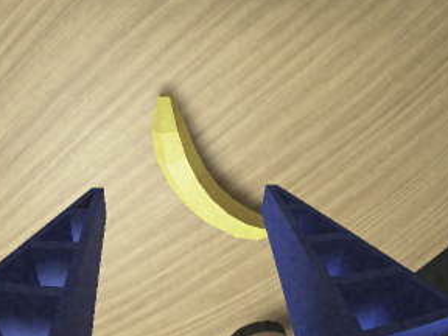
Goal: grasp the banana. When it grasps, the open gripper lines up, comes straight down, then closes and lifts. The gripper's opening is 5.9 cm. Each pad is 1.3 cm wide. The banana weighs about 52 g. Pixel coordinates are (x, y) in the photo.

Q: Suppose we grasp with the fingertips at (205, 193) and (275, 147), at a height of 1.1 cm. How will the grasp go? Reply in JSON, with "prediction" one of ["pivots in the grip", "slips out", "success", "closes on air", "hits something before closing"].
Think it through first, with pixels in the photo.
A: Way in: a finger hits the banana at (201, 206).
Answer: {"prediction": "hits something before closing"}
